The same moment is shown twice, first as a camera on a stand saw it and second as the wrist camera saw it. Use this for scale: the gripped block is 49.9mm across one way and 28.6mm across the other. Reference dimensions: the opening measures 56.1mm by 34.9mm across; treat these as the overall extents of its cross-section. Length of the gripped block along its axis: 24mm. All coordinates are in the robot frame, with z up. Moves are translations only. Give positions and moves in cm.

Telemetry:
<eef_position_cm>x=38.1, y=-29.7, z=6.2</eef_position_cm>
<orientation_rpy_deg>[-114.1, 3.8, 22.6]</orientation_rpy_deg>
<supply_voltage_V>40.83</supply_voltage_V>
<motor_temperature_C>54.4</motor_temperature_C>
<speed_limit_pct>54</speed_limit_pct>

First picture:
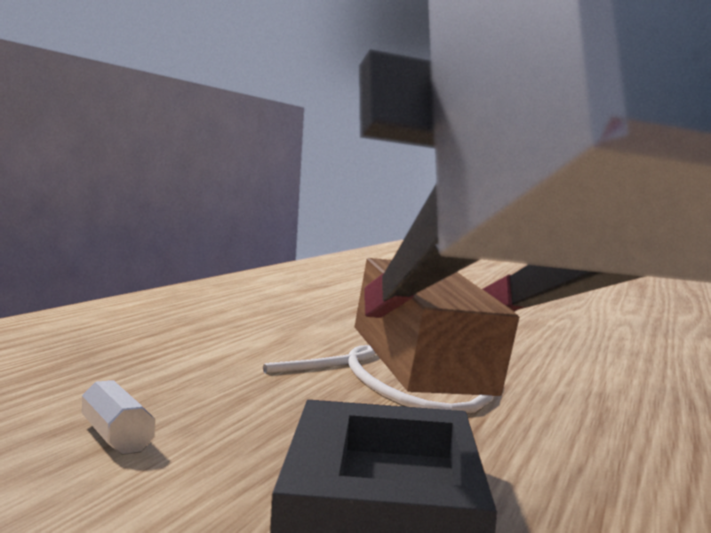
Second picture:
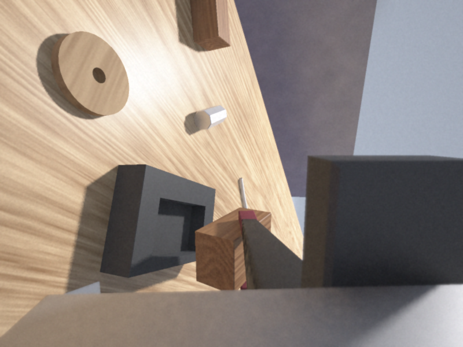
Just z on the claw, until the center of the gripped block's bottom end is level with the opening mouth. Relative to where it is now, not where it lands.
x=0.0, y=0.0, z=-2.6
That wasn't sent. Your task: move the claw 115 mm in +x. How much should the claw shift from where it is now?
x=11.5, y=0.0, z=0.0
